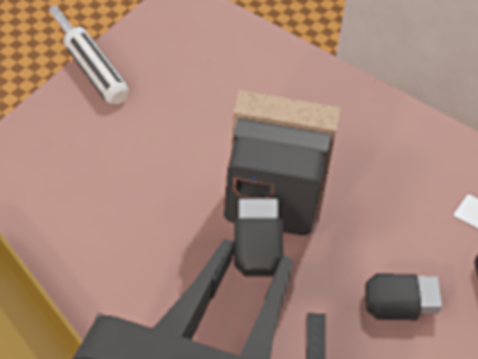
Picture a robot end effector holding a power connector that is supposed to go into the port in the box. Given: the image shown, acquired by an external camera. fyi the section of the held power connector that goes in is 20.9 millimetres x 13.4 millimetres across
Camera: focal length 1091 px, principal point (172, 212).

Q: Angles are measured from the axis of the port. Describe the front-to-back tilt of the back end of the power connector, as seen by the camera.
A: Leaning away from the camera
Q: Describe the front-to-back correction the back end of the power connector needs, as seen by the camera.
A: Leaning toward the camera
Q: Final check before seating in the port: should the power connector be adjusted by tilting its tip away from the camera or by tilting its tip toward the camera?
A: It should be adjusted by tilting its tip 11° away from the camera.
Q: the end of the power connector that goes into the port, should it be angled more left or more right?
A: right
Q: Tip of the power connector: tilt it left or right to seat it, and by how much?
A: Right by 12°
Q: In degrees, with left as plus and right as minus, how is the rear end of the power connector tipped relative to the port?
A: -12°
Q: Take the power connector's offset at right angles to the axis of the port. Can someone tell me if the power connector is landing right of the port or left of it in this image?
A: It's landing right of it.
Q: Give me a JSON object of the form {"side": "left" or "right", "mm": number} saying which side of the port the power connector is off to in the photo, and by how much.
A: {"side": "right", "mm": 5}
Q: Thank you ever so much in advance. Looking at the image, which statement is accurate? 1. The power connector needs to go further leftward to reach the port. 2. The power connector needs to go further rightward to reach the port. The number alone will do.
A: 1
